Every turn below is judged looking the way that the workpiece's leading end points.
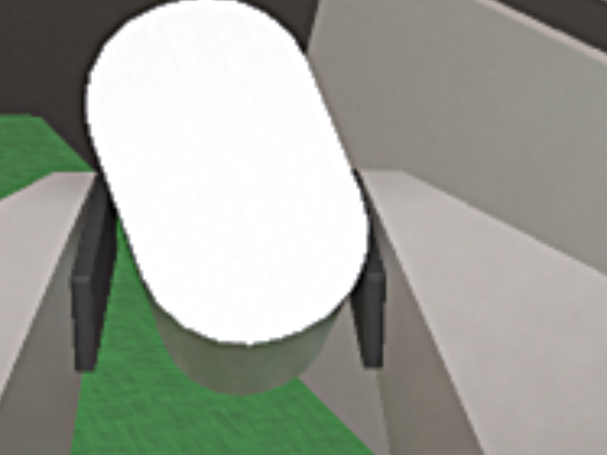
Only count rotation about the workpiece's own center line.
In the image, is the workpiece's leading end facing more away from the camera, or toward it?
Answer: Away

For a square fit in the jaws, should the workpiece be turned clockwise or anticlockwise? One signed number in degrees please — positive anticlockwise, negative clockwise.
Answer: -20.0

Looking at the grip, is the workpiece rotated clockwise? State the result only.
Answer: No
